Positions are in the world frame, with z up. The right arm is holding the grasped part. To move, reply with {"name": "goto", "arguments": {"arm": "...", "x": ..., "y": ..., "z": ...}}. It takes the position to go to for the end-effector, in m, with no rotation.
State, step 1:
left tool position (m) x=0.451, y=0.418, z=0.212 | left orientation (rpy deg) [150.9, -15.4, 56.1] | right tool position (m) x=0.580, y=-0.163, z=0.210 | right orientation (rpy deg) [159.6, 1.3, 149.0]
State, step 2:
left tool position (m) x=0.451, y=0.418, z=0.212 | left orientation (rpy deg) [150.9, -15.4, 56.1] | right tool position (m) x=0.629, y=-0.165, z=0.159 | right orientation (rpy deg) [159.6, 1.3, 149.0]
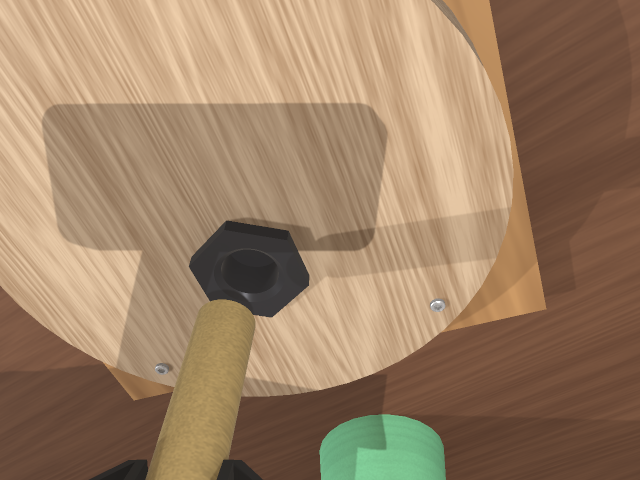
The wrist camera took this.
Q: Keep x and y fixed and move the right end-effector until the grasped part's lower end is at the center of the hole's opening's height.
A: {"name": "goto", "arguments": {"arm": "right", "x": 0.629, "y": -0.165, "z": 0.143}}
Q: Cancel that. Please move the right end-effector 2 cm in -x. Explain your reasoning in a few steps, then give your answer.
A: Now at x=0.629, y=-0.165, z=0.159
Move by x=-0.020, y=0.000, z=0.000
x: 0.629 - 0.020 = 0.609
y: -0.165 + 0.000 = -0.165
z: 0.159 + 0.000 = 0.159
Answer: {"name": "goto", "arguments": {"arm": "right", "x": 0.609, "y": -0.165, "z": 0.159}}
